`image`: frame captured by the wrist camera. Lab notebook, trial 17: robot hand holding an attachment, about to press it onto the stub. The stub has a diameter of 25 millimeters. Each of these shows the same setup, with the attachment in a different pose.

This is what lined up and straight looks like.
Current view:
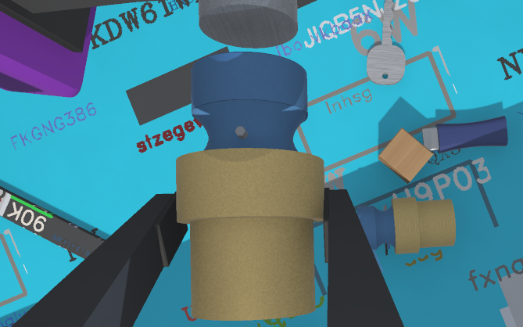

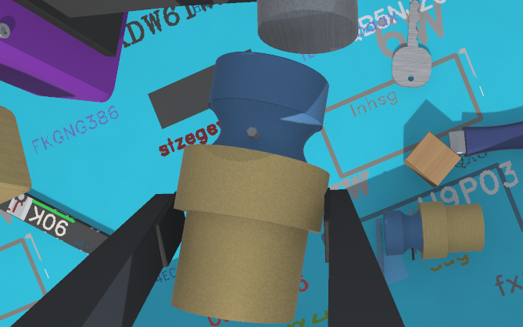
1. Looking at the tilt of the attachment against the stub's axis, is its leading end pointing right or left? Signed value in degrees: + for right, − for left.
10
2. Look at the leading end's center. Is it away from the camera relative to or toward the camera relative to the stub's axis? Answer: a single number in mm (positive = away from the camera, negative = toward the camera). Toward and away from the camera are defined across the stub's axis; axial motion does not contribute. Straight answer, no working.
5
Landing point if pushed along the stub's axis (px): (272, 42)
